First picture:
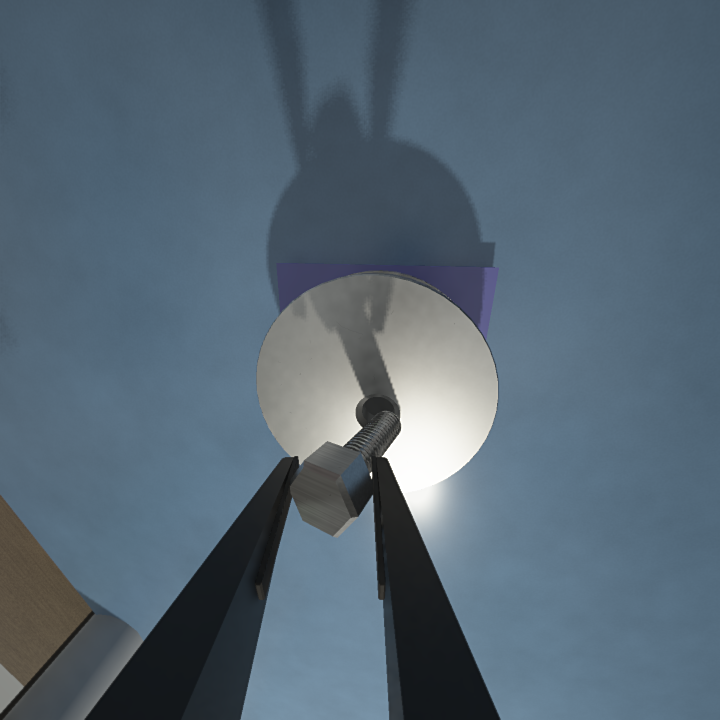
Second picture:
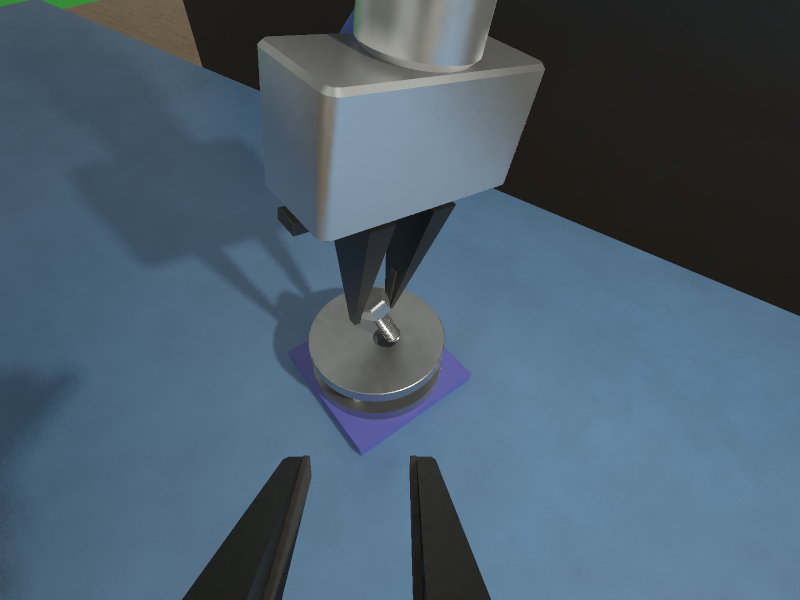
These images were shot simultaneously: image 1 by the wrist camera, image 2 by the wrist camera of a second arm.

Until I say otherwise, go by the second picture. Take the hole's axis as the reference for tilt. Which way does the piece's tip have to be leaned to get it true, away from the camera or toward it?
Toward

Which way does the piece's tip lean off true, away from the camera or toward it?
Away

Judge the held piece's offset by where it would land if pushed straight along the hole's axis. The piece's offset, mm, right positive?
4.3 mm

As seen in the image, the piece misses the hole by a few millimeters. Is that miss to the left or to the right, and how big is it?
To the right, 4.3 mm

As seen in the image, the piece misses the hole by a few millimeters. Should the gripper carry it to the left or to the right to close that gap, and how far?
To the left, 4.3 mm

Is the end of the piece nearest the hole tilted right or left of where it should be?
right

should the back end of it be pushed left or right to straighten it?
right
